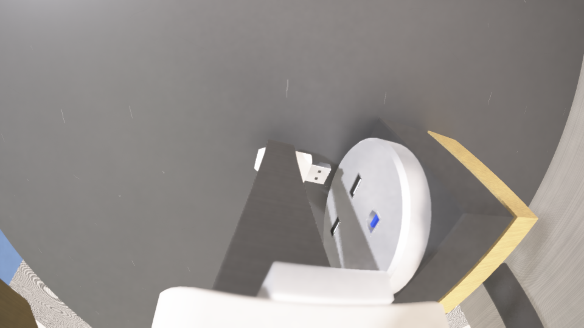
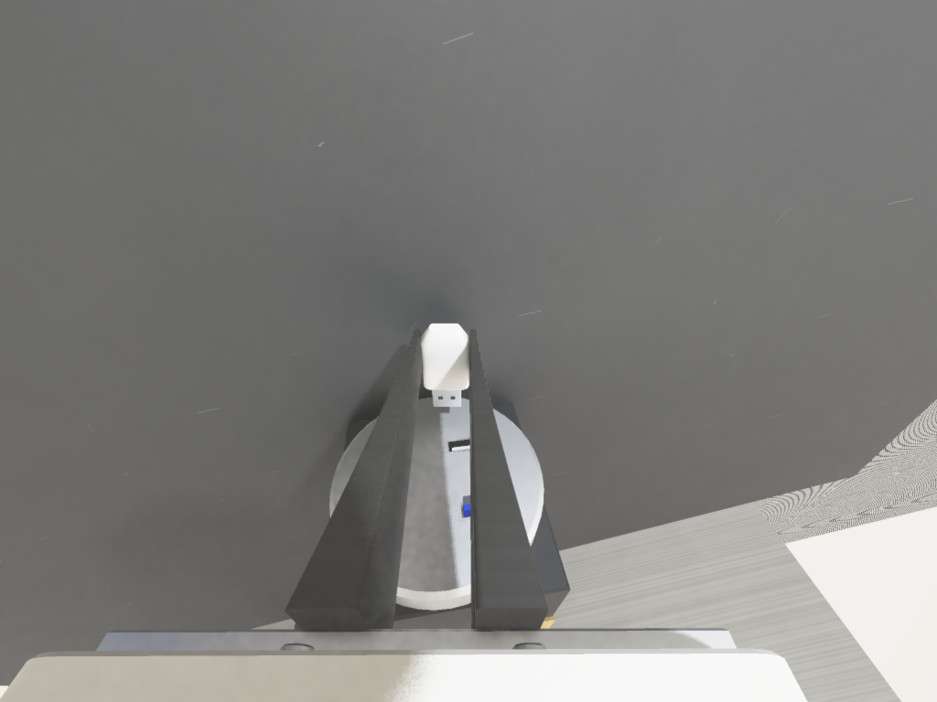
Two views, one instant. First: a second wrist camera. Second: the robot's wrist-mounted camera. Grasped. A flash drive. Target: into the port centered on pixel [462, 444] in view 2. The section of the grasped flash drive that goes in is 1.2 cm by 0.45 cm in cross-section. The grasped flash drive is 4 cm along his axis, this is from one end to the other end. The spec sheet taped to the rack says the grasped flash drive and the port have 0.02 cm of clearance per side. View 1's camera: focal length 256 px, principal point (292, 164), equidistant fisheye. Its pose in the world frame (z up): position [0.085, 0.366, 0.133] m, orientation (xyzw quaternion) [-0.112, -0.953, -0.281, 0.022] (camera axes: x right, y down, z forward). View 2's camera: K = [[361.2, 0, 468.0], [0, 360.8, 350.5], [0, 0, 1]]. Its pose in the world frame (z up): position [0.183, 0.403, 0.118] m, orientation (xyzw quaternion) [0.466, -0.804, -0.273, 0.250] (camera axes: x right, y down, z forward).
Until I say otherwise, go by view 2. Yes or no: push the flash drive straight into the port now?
No. Tilt the flash drive's tail end 4° toward the camera, pivoting on its leading end. Roll it 8° counterclockwise, as seen from its tail end. Move the flash drive 6.1 mm right and 14.0 mm toward the camera. Then guide it straight in.
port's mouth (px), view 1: (355, 185)
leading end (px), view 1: (326, 174)
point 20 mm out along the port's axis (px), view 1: (320, 180)
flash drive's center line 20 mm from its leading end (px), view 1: (293, 167)
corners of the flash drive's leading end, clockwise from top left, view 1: (330, 164), (331, 169), (323, 184), (322, 179)
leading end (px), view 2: (447, 403)
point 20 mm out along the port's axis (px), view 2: (462, 416)
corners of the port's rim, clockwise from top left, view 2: (447, 441), (476, 438), (478, 448), (449, 451)
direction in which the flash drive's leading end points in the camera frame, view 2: [-0.01, 0.78, 0.63]
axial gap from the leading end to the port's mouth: 11.4 mm
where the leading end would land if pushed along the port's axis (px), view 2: (448, 418)
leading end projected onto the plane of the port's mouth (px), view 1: (344, 177)

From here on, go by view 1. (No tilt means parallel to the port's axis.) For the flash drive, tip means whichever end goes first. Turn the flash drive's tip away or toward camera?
away

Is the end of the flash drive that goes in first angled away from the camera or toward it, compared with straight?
toward
